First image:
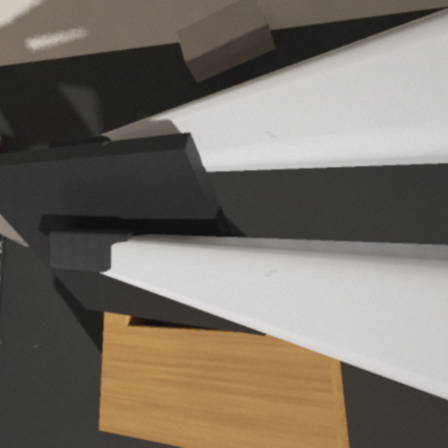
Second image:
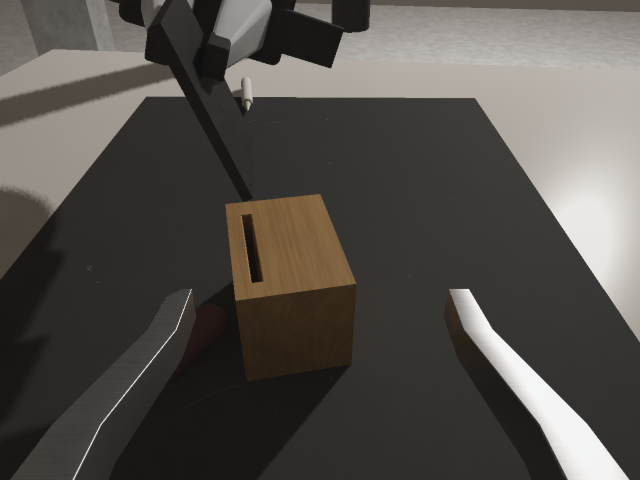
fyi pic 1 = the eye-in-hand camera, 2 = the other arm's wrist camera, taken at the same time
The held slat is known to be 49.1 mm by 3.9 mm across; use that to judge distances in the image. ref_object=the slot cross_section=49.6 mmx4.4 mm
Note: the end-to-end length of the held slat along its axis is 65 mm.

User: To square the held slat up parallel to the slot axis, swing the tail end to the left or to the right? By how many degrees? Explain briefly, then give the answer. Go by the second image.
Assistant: Leading end at [248, 167]
50 mm back along its center line: [188, 49]
If it were straight, that would be at [236, 38]
The difference has a component of 49.1 px to the left
At about 2.95 px/mm, that's 49.1 / 2.95 = 16.6 mm
Its tail end leans asin(16.6 / 50) = 19° that way, so its leading end points to the right
So: right, 19°
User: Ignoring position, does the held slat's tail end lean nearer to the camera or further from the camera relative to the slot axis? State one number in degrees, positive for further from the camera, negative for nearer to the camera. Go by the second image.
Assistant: 0
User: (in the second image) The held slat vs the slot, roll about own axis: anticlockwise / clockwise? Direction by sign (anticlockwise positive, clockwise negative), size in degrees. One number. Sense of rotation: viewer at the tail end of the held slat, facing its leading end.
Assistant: -6
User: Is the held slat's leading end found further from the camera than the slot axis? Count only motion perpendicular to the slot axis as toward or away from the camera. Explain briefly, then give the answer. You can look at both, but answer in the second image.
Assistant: The second image: leading end at [248, 167], slot at [251, 245]
The first image: leading end at [166, 314], slot at [196, 321]
Let g be the gap along the axis, d the offset away from the second image's camera, and s the offset to the right in the second image
s ≈ 2.2 mm
In the second image it looks 31.5 mm out along the axis: 0.8 g + 0.6 d = 31.5
In the first image it looks 7.6 mm out along the axis: 0.3 g - 0.91 d - 0.28 s = 7.6
Solving: g = 37.0 mm, d = 3.2 mm
So: yes
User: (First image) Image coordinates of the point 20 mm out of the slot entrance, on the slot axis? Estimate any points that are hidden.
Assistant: [176, 314]
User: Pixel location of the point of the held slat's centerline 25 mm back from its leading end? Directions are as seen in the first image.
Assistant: [133, 266]
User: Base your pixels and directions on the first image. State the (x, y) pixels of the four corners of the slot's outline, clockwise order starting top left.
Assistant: [127, 312], [279, 318], [280, 333], [127, 324]
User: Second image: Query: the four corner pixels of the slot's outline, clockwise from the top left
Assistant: [241, 215], [250, 214], [262, 280], [251, 282]
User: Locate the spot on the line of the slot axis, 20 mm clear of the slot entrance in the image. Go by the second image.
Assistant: [247, 207]
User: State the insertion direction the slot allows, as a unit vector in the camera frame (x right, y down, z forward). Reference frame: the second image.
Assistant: [0.00, 0.80, 0.60]
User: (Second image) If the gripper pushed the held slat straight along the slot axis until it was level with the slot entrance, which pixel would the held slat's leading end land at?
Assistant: [255, 240]
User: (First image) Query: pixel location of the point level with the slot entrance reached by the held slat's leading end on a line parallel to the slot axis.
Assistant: [205, 329]
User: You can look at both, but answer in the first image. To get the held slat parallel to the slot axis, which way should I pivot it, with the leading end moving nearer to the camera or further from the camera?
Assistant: further
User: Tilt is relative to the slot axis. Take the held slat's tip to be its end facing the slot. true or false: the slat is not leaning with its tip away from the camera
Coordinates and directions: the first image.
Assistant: true
